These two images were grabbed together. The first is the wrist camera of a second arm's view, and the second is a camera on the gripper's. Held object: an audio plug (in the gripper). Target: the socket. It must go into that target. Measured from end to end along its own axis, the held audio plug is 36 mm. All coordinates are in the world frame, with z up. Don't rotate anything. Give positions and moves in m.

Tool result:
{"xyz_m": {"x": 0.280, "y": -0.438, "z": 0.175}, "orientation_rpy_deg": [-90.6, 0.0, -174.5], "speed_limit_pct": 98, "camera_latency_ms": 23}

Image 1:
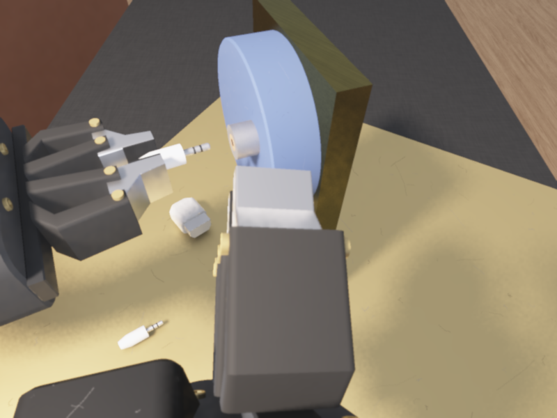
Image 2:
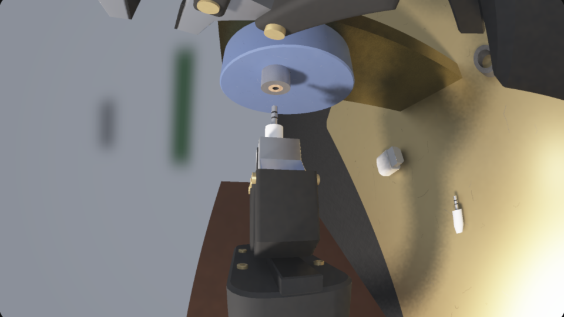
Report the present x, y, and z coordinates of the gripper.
{"x": 0.280, "y": -0.438, "z": 0.175}
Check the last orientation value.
[-90.6, 0.0, -174.5]
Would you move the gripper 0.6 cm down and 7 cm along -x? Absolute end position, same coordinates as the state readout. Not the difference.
{"x": 0.210, "y": -0.438, "z": 0.169}
